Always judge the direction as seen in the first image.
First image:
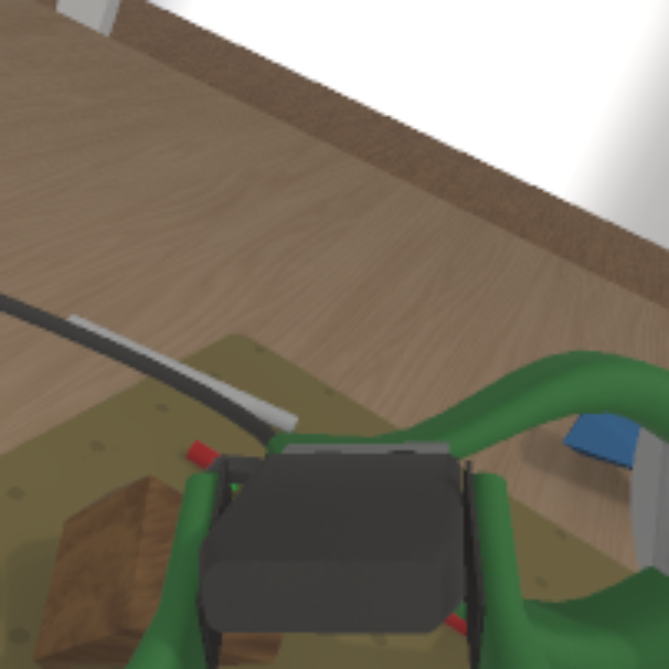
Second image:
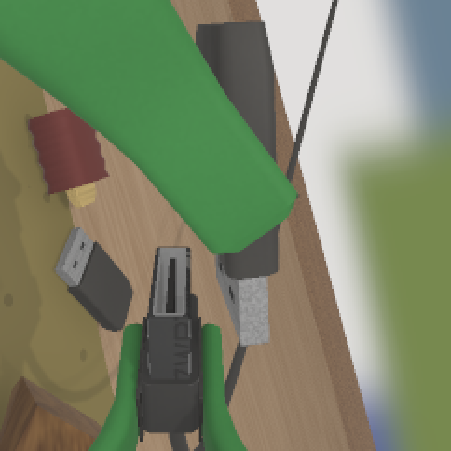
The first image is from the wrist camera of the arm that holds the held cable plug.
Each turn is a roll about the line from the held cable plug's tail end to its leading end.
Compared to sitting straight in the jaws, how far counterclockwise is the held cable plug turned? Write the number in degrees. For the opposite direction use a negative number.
2
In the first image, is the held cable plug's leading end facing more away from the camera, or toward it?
Away
